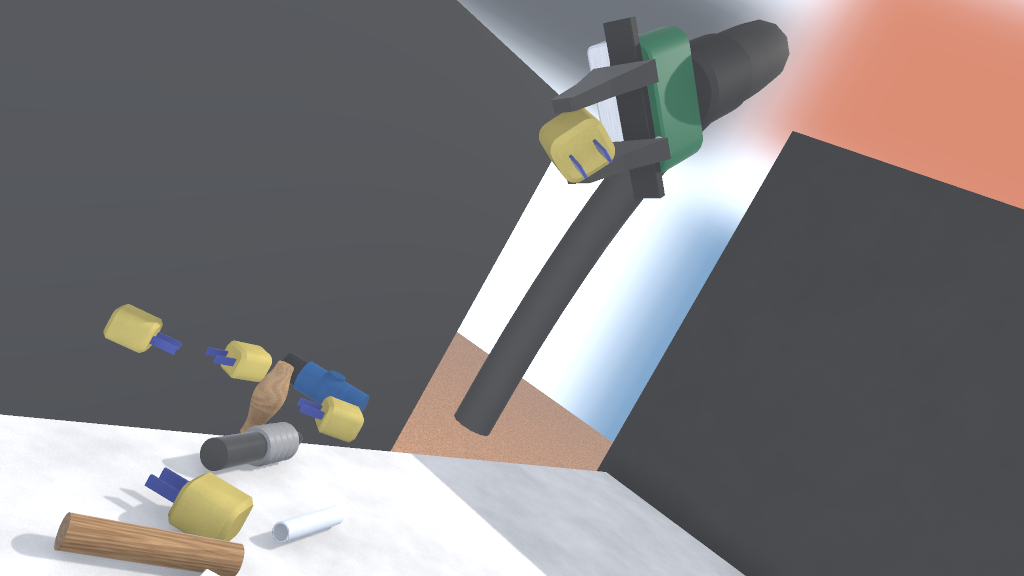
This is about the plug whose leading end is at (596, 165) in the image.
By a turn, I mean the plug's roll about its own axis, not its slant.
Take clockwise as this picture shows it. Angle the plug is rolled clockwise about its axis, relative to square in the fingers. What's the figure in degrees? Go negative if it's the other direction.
-19.4
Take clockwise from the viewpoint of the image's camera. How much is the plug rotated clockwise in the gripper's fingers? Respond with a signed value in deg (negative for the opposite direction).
-19.4
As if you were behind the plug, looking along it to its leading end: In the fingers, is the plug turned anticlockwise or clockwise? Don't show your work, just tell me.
Clockwise
